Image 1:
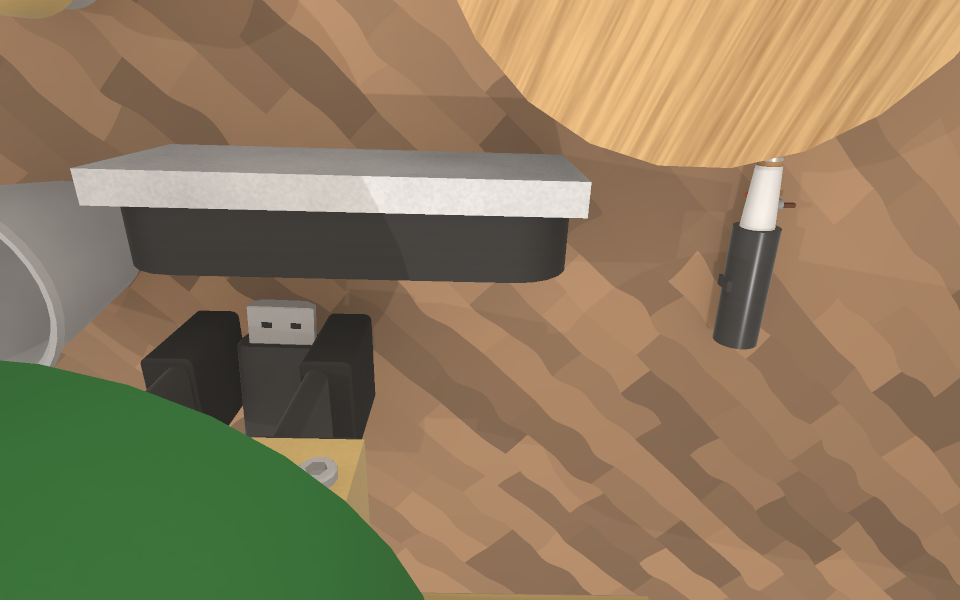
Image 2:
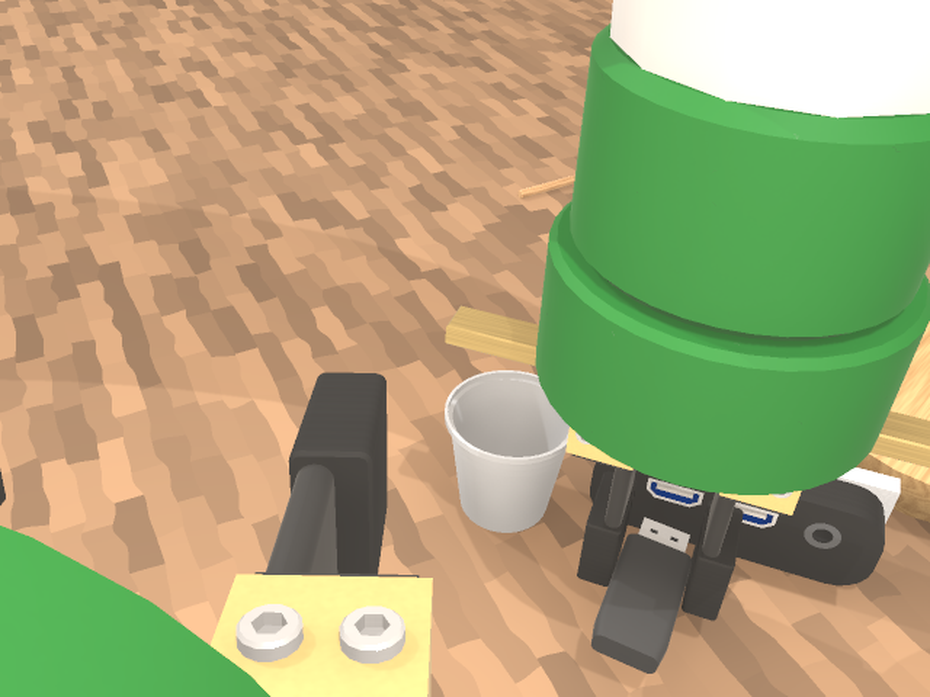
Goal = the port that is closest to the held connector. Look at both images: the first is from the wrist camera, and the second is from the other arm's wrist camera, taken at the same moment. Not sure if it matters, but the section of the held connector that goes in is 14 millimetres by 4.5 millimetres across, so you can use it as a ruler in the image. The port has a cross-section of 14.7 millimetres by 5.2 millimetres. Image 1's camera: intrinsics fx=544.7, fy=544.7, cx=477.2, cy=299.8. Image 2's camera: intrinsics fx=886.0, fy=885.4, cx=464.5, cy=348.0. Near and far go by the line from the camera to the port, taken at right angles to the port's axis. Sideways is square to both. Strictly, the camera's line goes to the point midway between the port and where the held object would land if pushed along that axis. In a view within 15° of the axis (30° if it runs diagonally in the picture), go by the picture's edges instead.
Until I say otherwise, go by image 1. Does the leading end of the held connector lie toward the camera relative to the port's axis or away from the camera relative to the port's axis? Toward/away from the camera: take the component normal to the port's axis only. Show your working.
Image 1: tip at [282, 303], port at [268, 257]
Image 2: tip at [665, 530], port at [674, 493]
Let g be the gap along the axis, d the offset away from image 1's camera, and s the offset to the right in image 1
s ≈ 1.6 mm
In image 1 it looks 10.4 mm out along the axis: 0.95 g - 0.3 d = 10.4
In image 2 it looks 11.2 mm out along the axis: 0.7 g + 0.67 d + 0.26 s = 11.2
Solving: g = 12.1 mm, d = 3.5 mm
Answer: Away
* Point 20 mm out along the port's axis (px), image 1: [280, 344]
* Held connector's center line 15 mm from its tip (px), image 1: [286, 363]
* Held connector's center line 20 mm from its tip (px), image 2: [649, 578]
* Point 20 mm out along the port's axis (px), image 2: [662, 540]
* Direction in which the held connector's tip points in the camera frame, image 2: [0.40, -0.53, 0.75]
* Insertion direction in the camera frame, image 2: [0.35, -0.55, 0.76]
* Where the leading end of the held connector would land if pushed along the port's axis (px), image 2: [672, 502]
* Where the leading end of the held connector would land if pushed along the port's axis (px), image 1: [276, 251]
